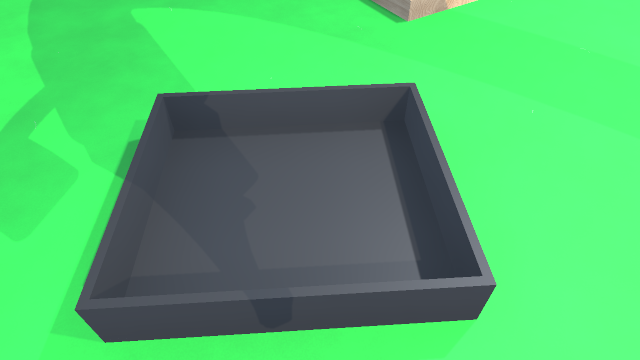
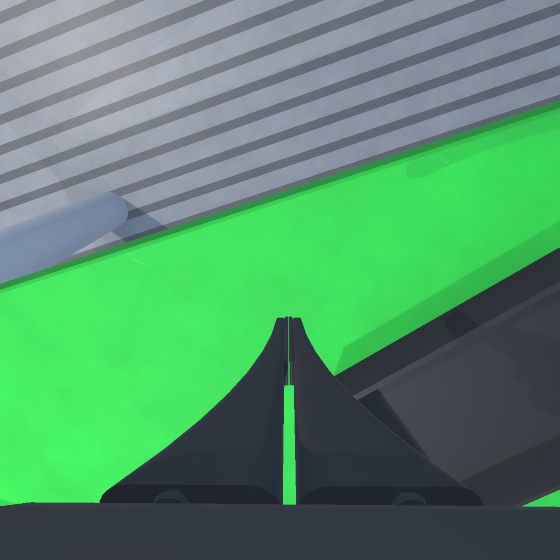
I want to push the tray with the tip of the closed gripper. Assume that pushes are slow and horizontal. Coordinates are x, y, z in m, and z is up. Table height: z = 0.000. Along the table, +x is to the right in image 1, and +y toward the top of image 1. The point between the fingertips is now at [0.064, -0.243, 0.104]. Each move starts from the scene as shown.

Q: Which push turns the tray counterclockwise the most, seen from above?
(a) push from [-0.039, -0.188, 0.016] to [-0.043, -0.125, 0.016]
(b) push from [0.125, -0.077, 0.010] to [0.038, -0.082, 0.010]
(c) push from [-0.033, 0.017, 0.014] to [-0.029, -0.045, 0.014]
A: (c)

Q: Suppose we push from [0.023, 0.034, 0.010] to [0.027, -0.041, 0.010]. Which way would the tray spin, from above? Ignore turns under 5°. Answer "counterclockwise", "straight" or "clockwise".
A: clockwise

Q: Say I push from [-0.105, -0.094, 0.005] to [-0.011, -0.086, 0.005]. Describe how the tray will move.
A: It slides along with almost no turn.

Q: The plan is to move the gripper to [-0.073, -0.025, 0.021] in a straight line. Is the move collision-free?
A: No
